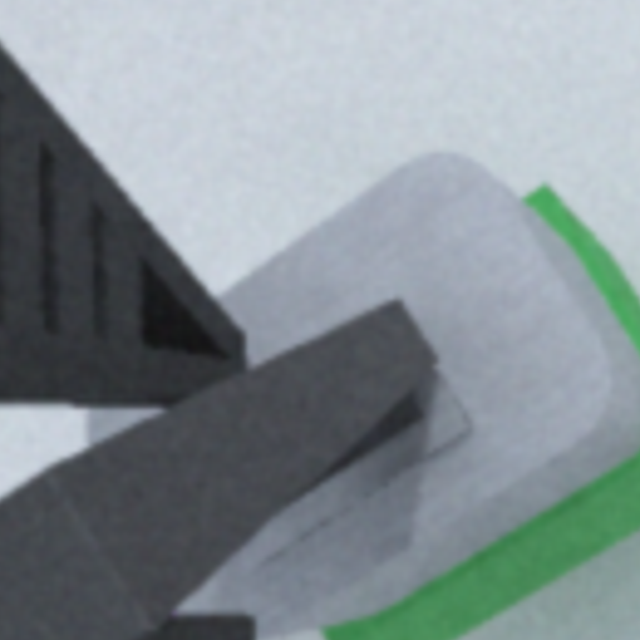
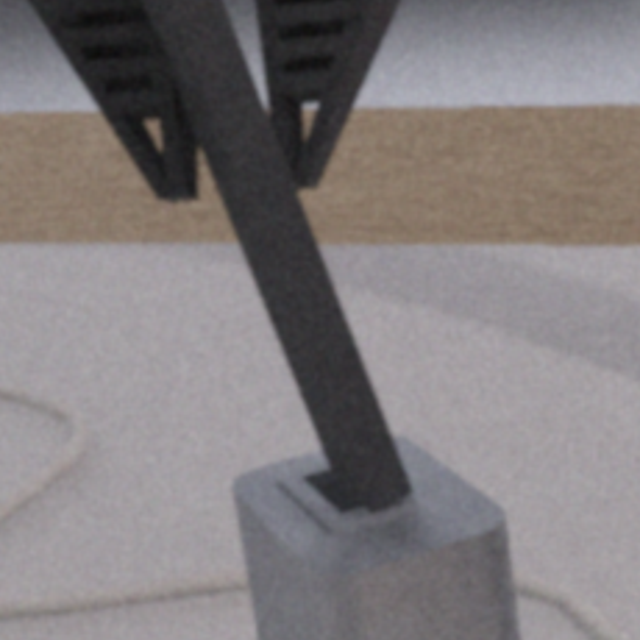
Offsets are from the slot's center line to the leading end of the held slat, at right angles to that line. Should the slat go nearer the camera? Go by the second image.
No

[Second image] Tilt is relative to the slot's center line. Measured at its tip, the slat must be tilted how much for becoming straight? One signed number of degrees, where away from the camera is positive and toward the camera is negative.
-4°

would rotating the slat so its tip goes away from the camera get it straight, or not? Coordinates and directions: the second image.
no

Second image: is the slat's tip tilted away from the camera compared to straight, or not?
yes

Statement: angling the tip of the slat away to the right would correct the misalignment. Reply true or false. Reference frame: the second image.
false

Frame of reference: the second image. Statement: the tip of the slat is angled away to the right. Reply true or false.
true

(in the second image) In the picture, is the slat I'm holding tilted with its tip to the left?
No

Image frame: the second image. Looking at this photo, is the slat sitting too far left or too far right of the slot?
It's sitting too far right.

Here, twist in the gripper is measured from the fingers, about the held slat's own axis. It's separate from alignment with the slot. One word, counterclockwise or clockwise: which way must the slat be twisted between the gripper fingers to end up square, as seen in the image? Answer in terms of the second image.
clockwise

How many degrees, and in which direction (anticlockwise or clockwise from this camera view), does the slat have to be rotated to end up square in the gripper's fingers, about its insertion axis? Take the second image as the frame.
30°, clockwise

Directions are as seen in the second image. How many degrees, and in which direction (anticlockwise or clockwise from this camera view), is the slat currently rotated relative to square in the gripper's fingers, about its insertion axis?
30°, anticlockwise
